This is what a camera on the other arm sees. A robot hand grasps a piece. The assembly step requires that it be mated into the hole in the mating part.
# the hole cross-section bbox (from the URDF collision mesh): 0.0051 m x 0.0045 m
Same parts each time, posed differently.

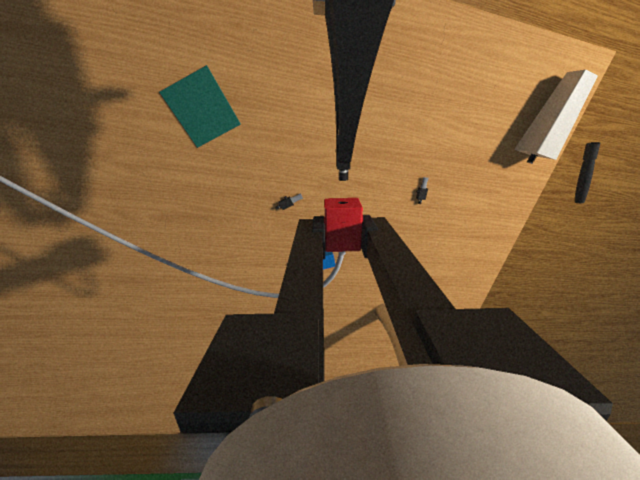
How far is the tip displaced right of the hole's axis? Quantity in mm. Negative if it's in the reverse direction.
0.0
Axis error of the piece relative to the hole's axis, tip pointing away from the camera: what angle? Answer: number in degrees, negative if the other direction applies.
0.1
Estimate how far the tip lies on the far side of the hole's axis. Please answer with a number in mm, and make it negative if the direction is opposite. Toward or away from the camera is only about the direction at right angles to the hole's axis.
0.0
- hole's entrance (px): (342, 202)
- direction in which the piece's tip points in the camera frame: [0.03, 0.90, 0.43]

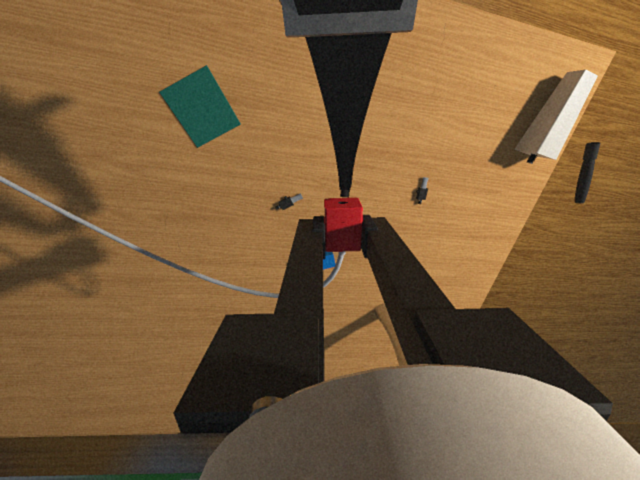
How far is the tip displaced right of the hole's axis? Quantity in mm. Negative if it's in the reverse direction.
0.7
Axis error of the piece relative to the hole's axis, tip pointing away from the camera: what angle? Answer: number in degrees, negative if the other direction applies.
-4.6
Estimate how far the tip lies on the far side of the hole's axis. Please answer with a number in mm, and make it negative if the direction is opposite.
2.1
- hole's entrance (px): (342, 202)
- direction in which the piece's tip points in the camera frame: [-0.08, 0.93, 0.36]

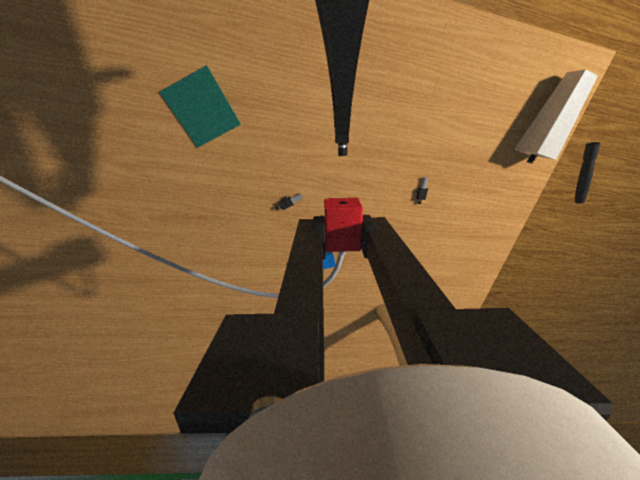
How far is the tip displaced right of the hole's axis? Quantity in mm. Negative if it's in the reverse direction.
-0.4
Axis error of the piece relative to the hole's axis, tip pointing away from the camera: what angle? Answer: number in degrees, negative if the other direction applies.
-0.4
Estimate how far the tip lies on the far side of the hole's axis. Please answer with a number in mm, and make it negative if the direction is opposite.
6.9
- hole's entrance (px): (342, 202)
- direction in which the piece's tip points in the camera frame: [0.06, 0.90, 0.42]

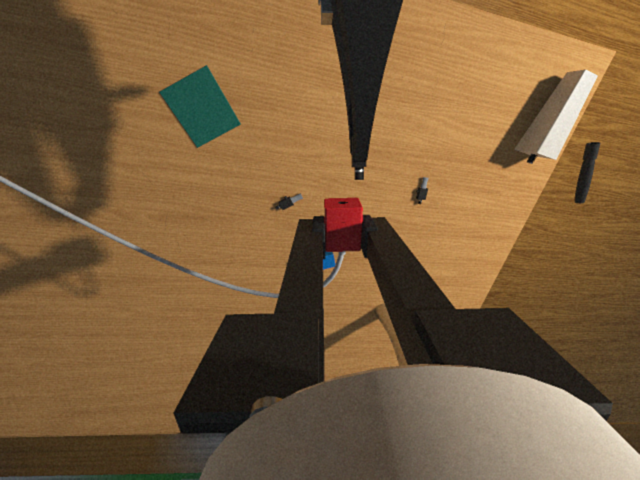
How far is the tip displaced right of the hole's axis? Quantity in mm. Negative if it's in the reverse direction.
8.0
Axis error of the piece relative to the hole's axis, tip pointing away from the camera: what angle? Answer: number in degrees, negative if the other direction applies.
-9.9
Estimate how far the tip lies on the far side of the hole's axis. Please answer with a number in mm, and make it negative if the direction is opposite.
4.3
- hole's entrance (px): (342, 202)
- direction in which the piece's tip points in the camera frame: [0.03, 0.96, 0.27]

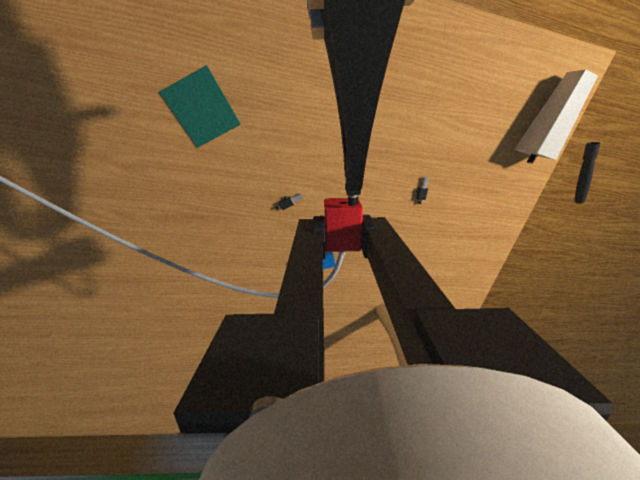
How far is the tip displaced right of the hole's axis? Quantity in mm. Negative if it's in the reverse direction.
4.9
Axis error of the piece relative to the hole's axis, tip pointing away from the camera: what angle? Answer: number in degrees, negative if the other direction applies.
1.0
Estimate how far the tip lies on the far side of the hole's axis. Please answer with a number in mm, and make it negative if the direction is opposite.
-8.9
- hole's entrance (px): (342, 202)
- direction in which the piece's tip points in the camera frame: [0.02, 0.89, 0.45]

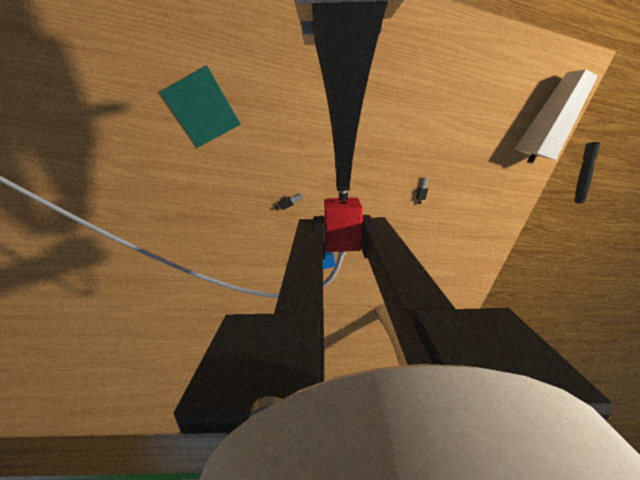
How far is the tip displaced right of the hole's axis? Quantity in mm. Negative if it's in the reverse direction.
0.0
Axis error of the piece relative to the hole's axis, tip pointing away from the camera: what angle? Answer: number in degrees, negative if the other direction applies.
0.0
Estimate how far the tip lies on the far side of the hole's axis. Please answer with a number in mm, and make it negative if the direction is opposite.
0.0
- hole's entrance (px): (342, 202)
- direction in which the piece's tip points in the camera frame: [0.02, 0.90, 0.43]

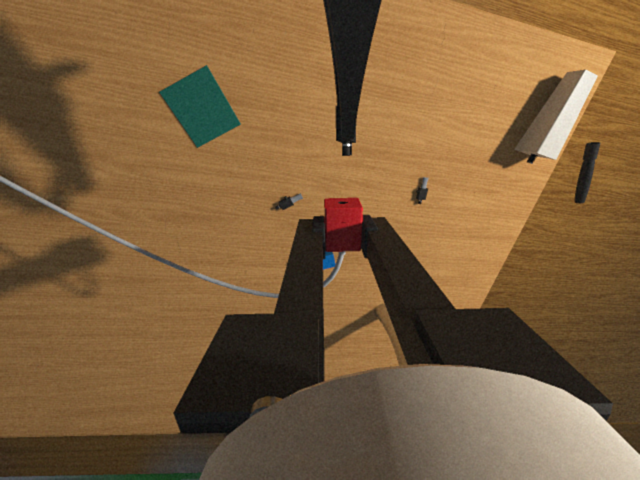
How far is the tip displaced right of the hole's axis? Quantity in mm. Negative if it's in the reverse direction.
1.6
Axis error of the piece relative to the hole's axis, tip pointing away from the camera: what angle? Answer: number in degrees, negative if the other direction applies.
-14.9
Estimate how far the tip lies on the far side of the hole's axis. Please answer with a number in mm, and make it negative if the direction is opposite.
-0.9
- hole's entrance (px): (342, 202)
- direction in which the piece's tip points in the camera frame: [0.02, 0.98, 0.18]

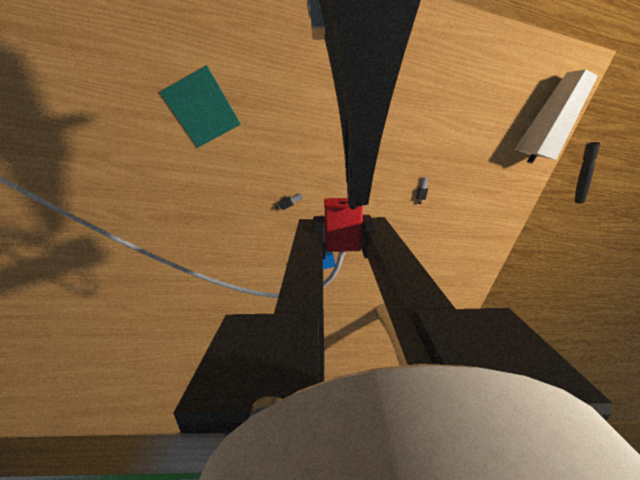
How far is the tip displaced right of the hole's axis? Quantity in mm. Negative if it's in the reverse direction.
5.4
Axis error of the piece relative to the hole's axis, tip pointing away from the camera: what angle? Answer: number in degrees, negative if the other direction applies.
31.4
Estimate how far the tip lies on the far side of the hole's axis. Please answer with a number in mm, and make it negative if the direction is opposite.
-10.4
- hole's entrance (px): (342, 202)
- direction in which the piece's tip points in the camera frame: [0.01, 0.54, 0.84]
